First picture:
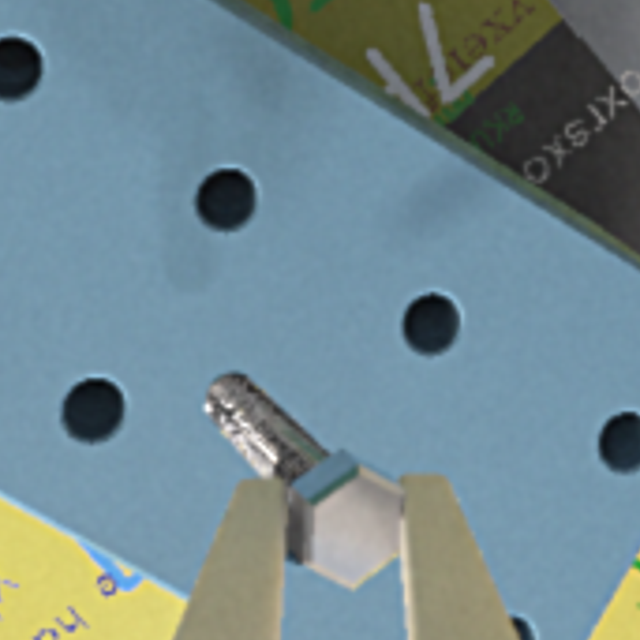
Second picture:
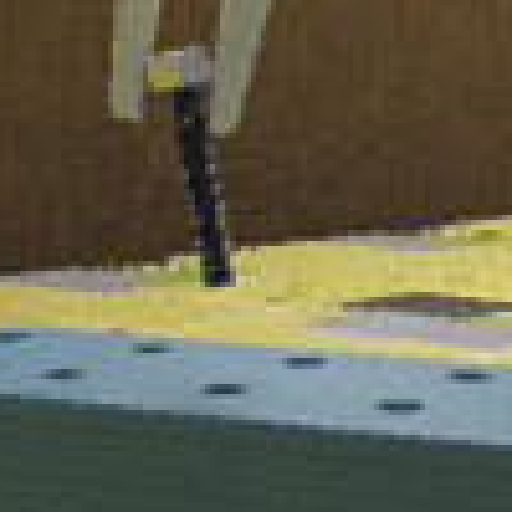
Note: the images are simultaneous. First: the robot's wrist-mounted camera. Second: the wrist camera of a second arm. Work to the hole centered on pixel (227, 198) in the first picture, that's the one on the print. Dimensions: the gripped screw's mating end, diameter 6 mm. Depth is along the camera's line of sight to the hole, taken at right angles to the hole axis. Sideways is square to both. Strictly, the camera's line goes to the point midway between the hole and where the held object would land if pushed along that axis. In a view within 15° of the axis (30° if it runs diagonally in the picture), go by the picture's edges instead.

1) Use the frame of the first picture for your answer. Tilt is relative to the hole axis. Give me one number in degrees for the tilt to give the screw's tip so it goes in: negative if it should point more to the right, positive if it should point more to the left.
-10°

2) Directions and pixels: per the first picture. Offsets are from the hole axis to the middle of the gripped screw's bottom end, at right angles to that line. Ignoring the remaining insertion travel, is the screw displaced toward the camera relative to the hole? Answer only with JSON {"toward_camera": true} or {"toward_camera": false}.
{"toward_camera": false}

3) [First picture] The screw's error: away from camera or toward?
Away from the camera.

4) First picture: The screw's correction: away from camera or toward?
Toward the camera.

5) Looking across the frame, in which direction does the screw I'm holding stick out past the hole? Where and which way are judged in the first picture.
To the left.

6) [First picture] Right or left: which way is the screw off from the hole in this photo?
It's off to the left.
